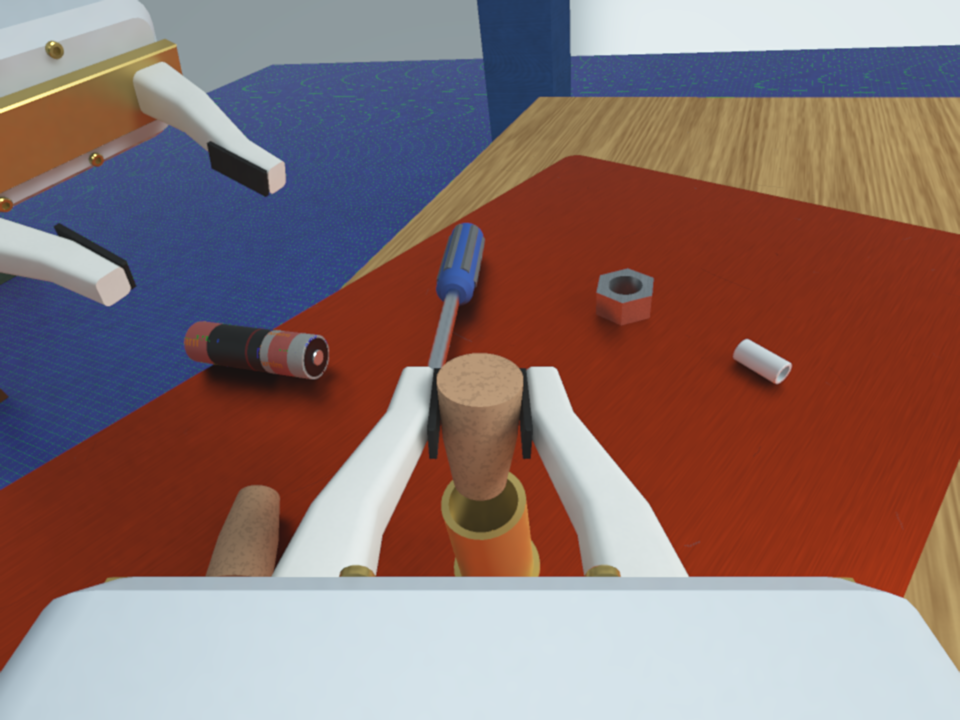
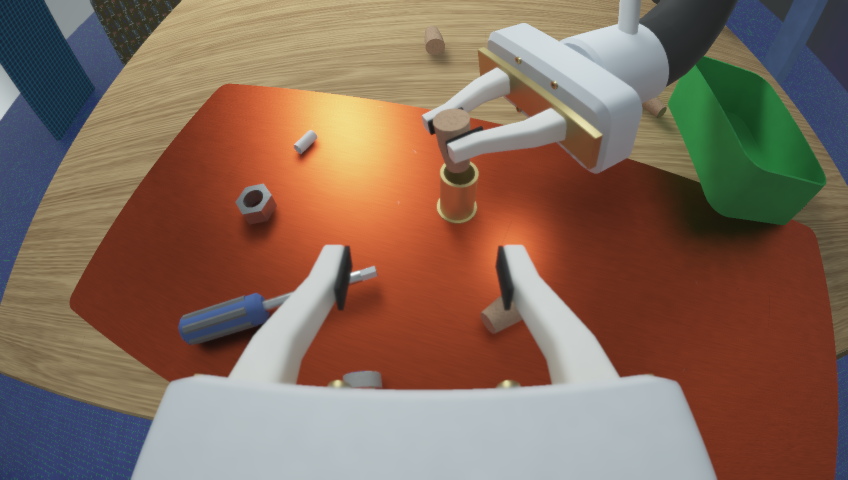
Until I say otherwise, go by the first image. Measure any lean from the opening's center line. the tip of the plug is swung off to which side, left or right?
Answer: left

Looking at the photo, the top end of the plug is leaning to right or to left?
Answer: right

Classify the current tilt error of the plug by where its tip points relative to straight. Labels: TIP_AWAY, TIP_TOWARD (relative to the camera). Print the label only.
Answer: TIP_TOWARD

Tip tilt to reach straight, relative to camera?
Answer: 4° away from the camera.

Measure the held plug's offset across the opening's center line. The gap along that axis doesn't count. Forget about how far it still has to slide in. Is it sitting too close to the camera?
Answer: No

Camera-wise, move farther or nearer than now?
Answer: Nearer

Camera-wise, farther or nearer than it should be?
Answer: Farther
